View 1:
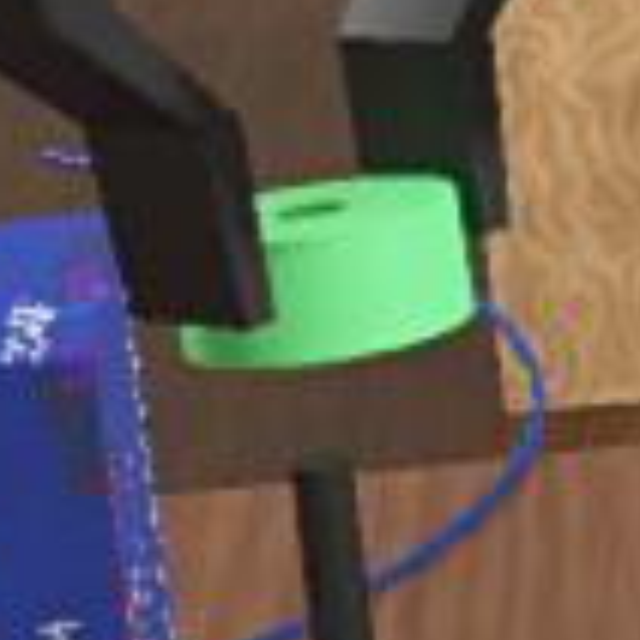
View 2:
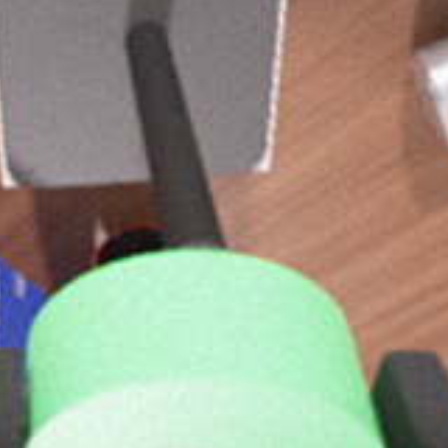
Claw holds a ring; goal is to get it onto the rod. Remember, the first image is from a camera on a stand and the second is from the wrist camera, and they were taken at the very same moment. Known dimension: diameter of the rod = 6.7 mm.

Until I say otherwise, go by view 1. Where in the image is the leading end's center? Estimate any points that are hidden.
[330, 332]

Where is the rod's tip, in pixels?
[320, 460]

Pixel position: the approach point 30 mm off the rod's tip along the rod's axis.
[286, 191]

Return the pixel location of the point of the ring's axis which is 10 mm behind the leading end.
[315, 241]

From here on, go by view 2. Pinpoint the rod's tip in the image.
[199, 264]

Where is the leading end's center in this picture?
[183, 355]

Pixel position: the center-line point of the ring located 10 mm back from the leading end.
[193, 447]

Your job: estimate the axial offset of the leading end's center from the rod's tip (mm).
13 mm

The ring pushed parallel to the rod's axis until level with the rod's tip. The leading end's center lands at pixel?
[165, 264]

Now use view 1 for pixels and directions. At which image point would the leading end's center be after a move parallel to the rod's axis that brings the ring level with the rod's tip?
[345, 450]

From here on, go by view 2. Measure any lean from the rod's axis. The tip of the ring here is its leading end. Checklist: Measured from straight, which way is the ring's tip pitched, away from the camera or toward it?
The tip is pitched 5° toward the camera.

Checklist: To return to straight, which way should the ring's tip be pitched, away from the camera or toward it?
The tip should be pitched 5° away from the camera.

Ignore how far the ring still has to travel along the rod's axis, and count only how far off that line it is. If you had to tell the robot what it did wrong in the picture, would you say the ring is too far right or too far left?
I'd say it's too far left.

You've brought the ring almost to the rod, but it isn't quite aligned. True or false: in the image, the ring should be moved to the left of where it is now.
False

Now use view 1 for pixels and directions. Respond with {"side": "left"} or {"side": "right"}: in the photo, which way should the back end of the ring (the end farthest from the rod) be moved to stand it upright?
{"side": "right"}
